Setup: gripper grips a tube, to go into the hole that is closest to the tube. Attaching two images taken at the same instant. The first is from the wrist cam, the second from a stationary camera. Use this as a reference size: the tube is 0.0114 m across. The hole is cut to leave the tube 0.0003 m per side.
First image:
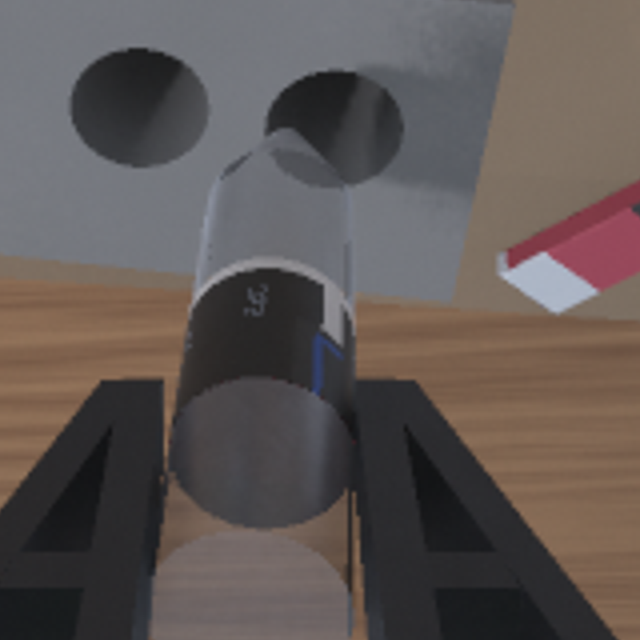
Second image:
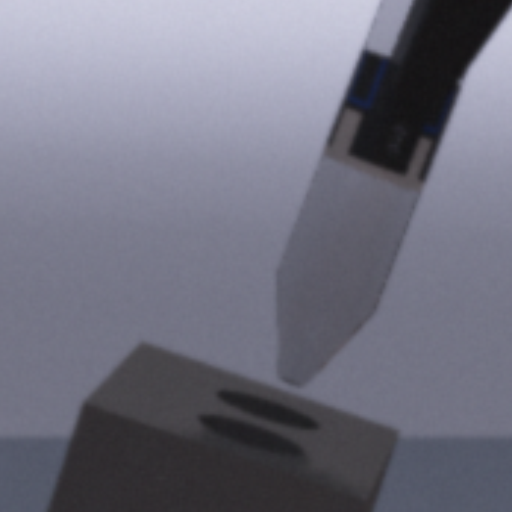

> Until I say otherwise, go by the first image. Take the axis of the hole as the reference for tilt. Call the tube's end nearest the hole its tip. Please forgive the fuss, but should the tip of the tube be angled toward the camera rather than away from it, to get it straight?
Yes

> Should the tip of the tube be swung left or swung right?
It should be swung left.

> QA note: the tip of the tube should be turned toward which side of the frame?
Left

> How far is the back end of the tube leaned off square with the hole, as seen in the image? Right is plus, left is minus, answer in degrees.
-3°

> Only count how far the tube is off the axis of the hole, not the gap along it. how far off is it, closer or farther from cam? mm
closer, 2.9 mm

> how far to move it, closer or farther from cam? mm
farther, 2.9 mm

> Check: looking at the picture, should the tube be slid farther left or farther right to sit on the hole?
Farther right

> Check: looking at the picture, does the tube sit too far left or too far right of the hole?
Too far left
